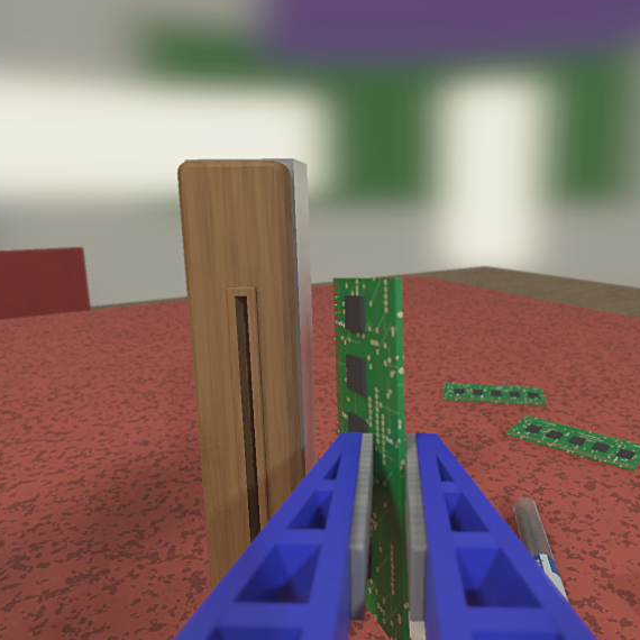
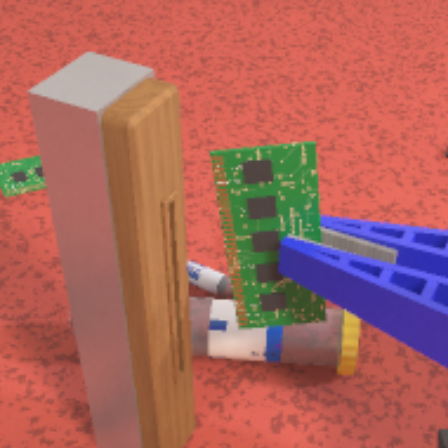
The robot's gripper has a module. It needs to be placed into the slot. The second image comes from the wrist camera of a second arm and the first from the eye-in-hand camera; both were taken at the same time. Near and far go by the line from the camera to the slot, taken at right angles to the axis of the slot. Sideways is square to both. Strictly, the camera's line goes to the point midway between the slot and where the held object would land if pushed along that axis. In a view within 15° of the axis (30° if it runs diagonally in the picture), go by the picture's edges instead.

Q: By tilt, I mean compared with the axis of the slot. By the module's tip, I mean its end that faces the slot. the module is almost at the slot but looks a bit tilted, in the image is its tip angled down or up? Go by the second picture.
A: its tip is angled down.
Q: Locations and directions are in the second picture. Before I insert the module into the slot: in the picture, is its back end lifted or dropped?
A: Lifted
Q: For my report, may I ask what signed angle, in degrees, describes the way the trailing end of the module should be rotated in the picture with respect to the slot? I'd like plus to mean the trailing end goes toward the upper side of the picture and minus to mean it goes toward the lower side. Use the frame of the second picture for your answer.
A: -23.9°
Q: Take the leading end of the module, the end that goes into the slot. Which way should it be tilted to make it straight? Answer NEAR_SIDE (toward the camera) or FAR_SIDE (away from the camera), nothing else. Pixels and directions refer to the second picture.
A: FAR_SIDE
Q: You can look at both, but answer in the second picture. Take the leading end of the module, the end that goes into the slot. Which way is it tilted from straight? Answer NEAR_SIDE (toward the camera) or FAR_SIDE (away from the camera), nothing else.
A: NEAR_SIDE
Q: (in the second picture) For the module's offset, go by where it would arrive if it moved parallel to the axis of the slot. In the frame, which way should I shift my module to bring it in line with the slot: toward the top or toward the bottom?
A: bottom
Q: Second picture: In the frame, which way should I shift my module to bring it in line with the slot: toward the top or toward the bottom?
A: bottom
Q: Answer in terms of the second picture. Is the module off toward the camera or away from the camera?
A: away from the camera
